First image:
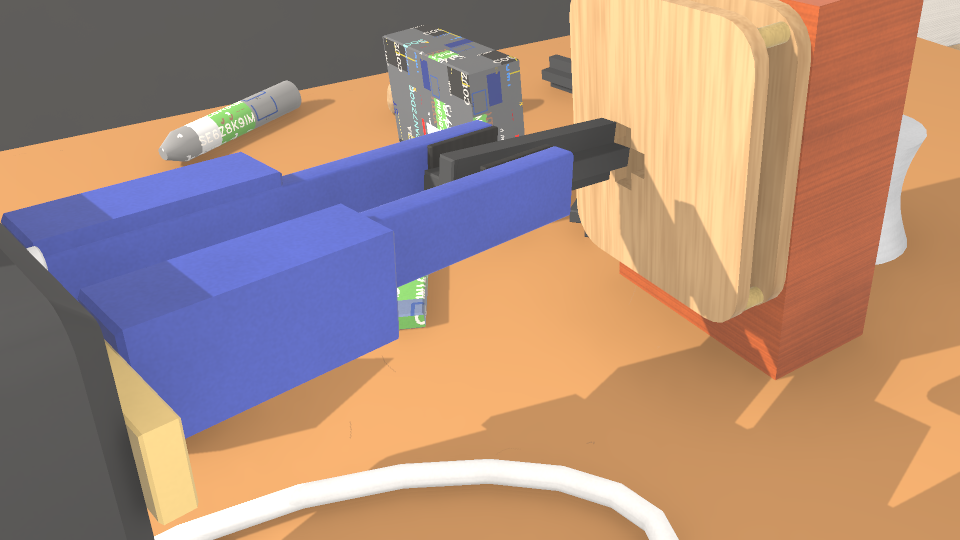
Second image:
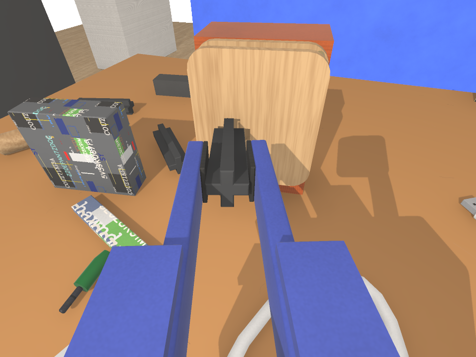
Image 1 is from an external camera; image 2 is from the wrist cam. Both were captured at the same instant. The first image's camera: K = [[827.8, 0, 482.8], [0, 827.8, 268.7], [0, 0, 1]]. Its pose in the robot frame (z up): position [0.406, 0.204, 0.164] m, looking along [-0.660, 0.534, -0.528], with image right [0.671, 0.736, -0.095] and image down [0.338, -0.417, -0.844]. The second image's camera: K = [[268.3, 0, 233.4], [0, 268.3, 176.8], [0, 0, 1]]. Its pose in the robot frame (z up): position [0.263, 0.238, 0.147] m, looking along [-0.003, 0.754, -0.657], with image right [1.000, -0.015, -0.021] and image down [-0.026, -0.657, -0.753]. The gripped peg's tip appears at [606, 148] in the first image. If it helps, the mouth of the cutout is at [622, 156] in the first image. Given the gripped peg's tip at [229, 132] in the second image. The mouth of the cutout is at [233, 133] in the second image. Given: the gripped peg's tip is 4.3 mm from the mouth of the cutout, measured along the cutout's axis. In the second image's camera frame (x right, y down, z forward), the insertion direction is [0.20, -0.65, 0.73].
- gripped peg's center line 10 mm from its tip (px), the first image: [583, 154]
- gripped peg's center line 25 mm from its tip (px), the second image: [228, 150]
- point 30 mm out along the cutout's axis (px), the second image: [222, 163]
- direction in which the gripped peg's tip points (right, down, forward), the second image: [0.00, -0.52, 0.86]
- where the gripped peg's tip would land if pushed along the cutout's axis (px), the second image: [230, 128]
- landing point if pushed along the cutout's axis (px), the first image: [618, 144]
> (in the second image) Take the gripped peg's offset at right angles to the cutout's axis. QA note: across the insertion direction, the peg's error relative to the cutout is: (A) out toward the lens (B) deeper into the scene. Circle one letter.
A
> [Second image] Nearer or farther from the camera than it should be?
nearer
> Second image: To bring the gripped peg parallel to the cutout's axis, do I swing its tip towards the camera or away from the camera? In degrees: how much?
13.7 degrees towards
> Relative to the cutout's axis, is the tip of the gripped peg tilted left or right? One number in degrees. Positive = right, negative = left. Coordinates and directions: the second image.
-7.7
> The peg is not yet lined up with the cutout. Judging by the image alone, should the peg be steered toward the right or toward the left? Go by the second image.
Toward the right
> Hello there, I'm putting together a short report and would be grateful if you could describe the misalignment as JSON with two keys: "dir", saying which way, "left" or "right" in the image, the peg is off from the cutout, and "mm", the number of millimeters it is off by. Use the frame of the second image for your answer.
{"dir": "left", "mm": 2.8}
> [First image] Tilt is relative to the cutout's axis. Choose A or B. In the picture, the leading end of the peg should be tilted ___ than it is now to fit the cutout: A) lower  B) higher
B
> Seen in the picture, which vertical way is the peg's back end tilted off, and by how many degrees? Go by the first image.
Up, 2.8°
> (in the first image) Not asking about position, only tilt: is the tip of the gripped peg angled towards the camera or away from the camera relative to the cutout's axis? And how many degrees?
15.4 degrees away
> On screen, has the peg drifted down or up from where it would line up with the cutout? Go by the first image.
Up
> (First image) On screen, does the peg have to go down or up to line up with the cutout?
Down
